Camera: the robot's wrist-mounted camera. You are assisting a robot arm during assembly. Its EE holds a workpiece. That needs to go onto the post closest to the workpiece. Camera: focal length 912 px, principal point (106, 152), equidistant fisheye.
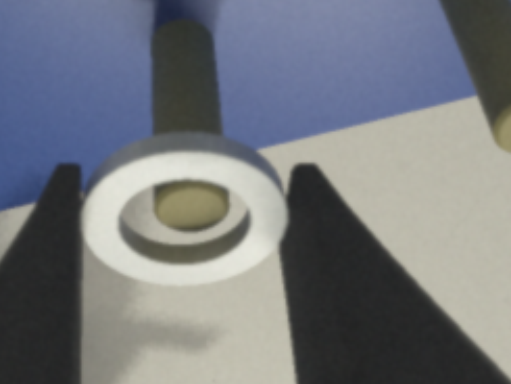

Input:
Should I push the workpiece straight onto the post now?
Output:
Not yet. Move the workpiece 3.6 mm farther from the camera. Then push it straight on.
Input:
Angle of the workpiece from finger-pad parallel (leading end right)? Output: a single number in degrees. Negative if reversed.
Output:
1
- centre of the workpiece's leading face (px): (183, 203)
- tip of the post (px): (191, 211)
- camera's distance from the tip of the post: 13.6 cm
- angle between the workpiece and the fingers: 4 degrees
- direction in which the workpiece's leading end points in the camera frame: [0.02, -0.71, 0.70]
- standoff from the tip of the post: 1.4 mm
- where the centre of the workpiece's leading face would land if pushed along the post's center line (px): (183, 195)
